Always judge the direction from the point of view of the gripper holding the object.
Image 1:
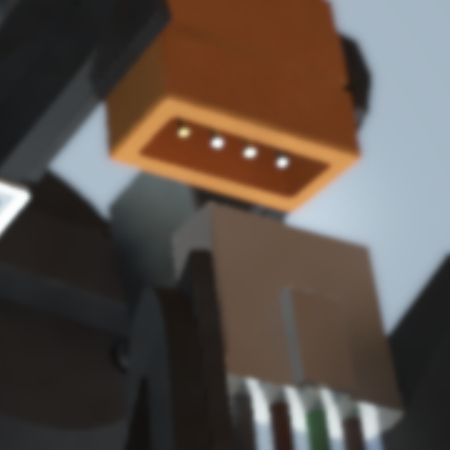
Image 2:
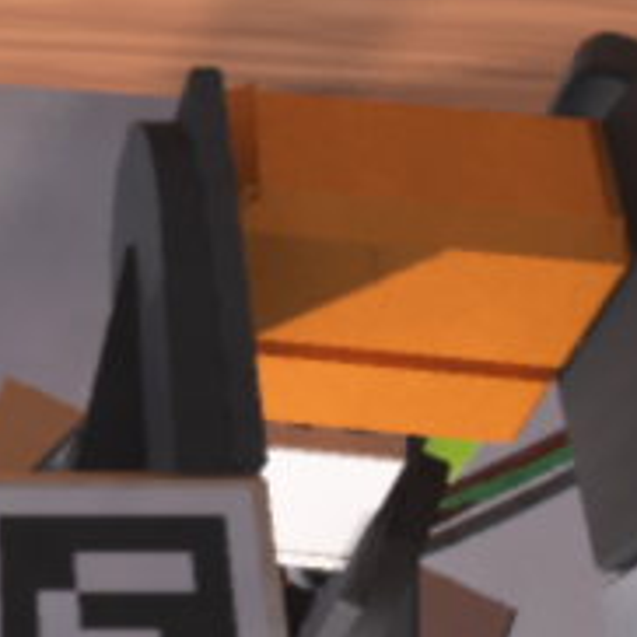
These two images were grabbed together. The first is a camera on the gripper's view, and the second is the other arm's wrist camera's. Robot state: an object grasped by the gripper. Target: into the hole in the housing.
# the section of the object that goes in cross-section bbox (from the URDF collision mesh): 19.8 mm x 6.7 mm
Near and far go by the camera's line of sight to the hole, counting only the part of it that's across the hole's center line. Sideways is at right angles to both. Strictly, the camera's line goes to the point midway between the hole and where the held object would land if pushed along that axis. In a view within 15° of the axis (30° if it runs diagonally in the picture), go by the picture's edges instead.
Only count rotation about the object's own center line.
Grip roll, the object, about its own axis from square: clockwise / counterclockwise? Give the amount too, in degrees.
22° clockwise
